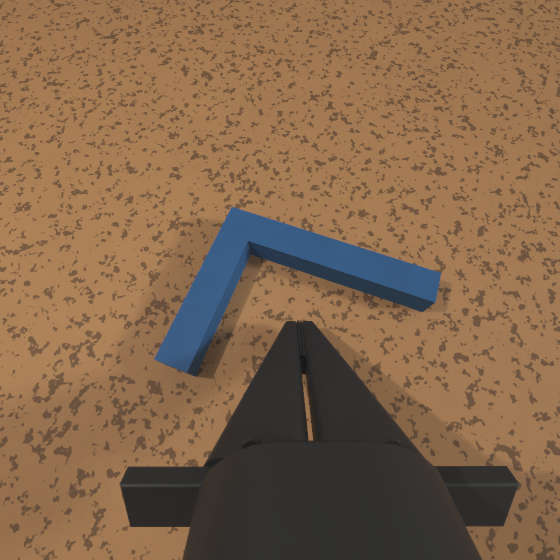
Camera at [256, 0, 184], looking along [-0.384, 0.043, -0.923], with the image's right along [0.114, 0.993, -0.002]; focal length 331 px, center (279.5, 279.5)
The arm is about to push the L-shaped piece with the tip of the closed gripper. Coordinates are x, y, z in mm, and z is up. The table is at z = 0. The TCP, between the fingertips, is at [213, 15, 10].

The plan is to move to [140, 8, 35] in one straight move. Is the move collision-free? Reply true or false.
true

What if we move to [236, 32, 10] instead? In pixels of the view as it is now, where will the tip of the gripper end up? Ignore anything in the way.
[339, 369]

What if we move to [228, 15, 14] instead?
[303, 356]

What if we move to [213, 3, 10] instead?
[277, 331]
